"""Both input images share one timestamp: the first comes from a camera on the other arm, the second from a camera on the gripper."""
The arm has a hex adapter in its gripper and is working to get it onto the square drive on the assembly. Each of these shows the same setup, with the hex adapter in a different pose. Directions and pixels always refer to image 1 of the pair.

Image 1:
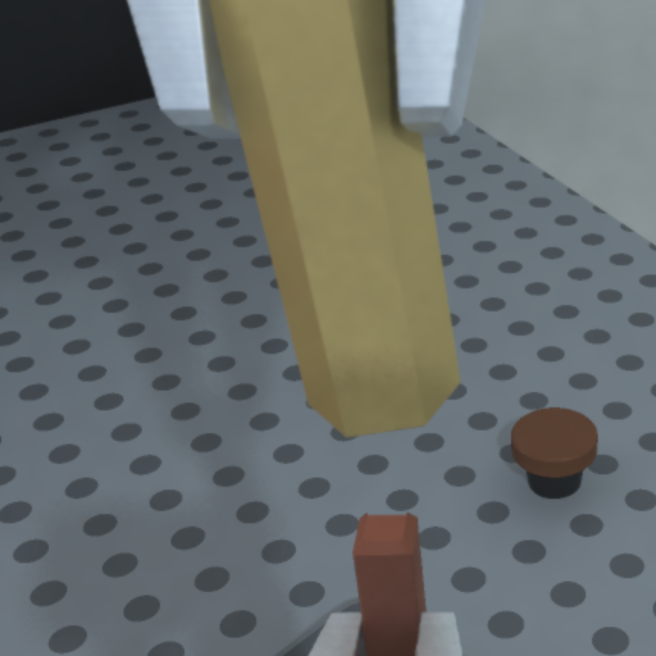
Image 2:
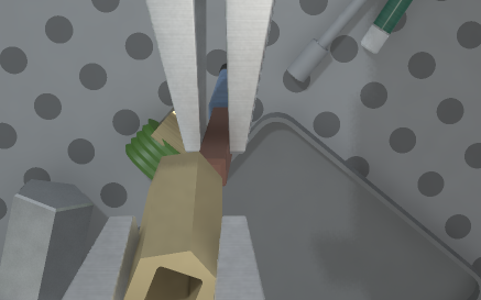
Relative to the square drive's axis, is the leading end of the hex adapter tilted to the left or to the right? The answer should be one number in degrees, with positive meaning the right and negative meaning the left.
5
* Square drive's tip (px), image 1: [384, 527]
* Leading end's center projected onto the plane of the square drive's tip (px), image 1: [403, 567]

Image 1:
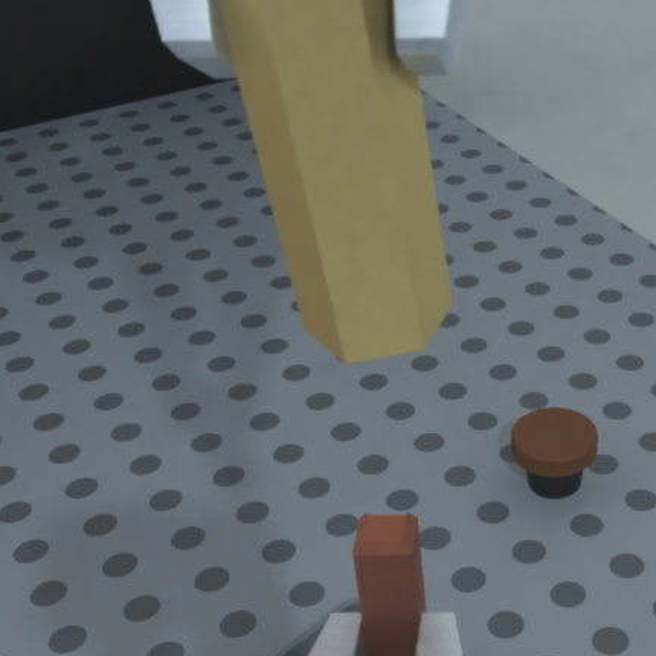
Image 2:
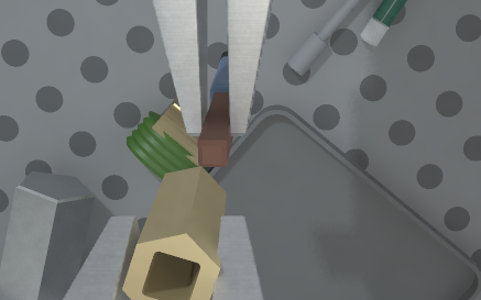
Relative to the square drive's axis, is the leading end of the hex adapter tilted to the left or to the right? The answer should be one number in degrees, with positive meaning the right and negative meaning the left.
5
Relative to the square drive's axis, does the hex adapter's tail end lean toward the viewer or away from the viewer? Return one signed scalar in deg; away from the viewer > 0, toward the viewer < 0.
-7
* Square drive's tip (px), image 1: [384, 527]
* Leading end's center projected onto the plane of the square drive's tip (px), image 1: [401, 527]

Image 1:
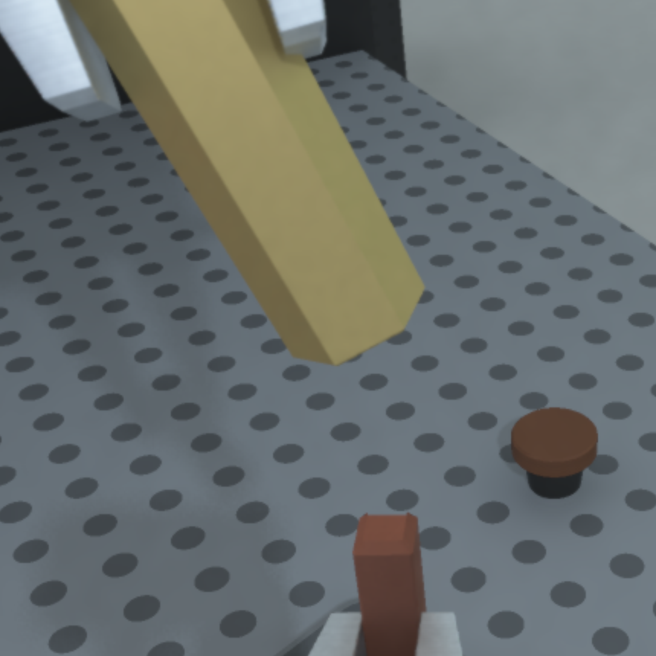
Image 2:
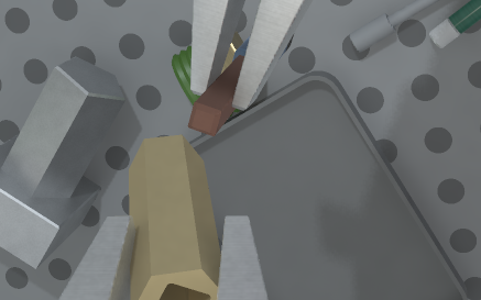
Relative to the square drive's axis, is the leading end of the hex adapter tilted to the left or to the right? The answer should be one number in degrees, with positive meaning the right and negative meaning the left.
21
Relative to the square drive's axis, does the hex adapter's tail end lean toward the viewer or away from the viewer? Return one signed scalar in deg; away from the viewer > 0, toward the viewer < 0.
4
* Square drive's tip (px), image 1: [384, 527]
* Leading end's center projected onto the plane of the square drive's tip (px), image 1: [384, 527]

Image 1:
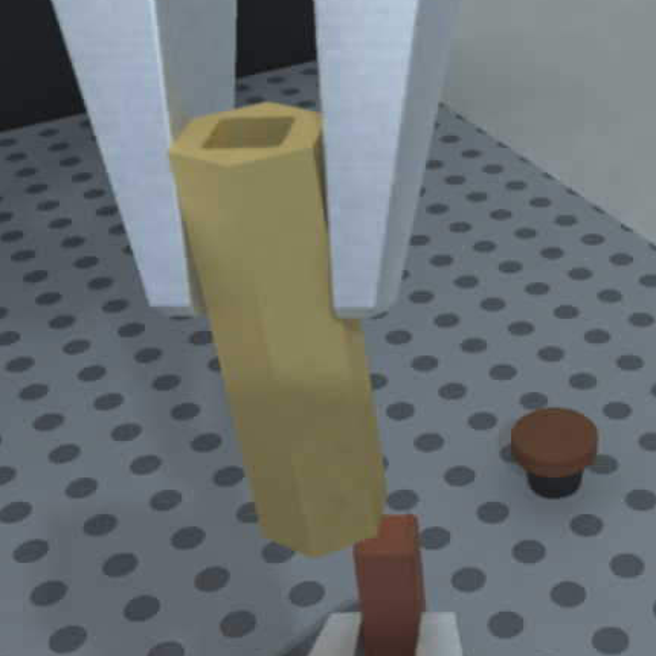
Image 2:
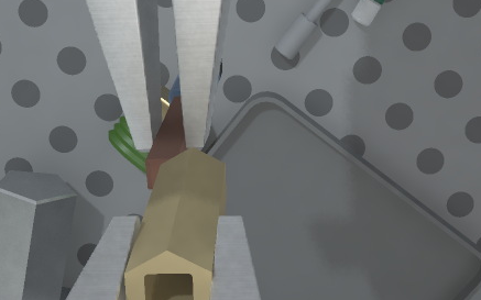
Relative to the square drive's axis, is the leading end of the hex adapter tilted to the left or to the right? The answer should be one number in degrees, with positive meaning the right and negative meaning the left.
2
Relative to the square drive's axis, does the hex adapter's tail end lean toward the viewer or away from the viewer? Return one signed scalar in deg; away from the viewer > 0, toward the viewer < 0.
-1
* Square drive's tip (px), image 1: [384, 527]
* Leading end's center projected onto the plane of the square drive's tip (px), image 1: [328, 523]

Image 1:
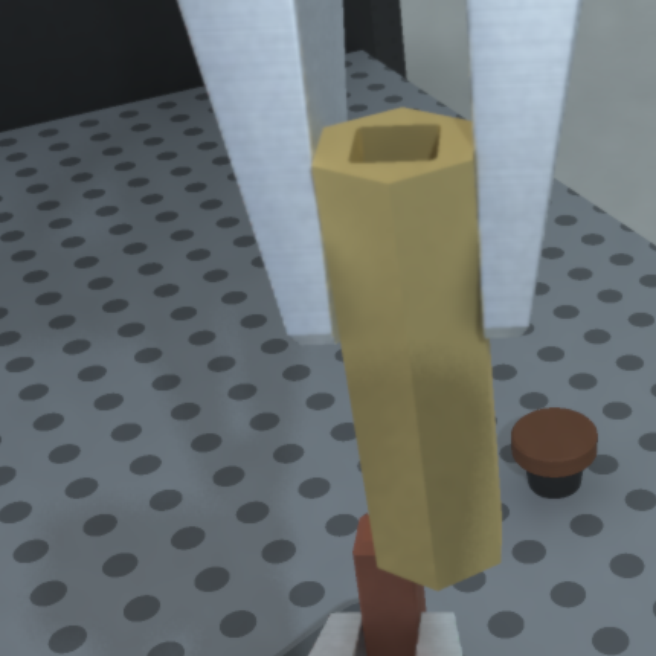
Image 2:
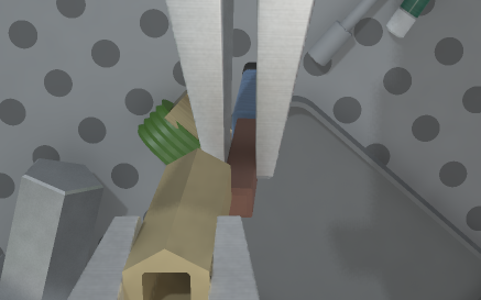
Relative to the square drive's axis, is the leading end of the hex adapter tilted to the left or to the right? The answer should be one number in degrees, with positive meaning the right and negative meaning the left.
2
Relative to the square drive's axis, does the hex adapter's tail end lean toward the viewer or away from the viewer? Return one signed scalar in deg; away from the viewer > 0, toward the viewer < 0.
-3
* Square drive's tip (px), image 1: [384, 527]
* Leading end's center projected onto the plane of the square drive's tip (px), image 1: [443, 566]
